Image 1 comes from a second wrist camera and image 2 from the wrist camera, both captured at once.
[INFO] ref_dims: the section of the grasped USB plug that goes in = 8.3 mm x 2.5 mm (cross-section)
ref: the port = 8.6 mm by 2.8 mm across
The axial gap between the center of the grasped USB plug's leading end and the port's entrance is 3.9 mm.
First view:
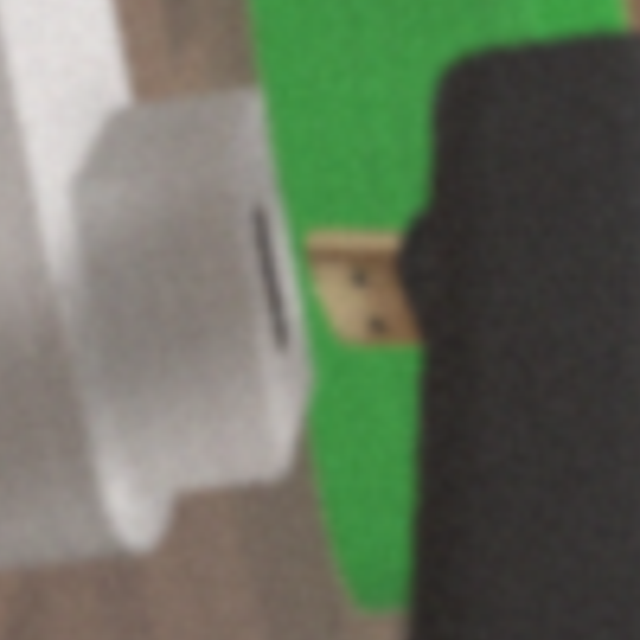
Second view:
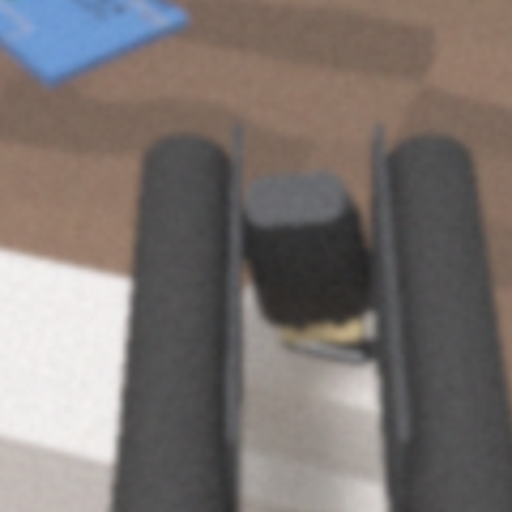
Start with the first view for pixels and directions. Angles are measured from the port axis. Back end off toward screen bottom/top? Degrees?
Toward screen bottom, 7.8°

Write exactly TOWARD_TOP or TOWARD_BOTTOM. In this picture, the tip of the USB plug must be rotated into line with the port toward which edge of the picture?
TOWARD_BOTTOM

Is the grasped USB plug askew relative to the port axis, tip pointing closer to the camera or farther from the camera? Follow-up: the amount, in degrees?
20.6 deg farther

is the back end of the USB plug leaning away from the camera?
no

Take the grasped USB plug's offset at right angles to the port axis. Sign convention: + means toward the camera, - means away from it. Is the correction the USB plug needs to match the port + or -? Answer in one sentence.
The correction is -.

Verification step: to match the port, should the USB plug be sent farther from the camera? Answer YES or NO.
YES

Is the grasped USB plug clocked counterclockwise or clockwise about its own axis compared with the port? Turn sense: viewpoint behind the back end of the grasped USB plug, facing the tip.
counterclockwise
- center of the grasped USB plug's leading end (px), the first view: (328, 286)
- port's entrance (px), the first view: (270, 277)
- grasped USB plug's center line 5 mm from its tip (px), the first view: (400, 288)
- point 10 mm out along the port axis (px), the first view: (430, 256)
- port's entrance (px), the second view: (328, 343)
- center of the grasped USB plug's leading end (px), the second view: (323, 330)
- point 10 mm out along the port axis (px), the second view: (330, 264)
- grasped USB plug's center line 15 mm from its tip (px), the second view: (307, 255)
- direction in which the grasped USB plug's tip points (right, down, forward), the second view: [0.12, 0.61, 0.78]
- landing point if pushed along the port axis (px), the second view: (322, 361)
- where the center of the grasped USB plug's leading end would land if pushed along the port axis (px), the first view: (265, 294)
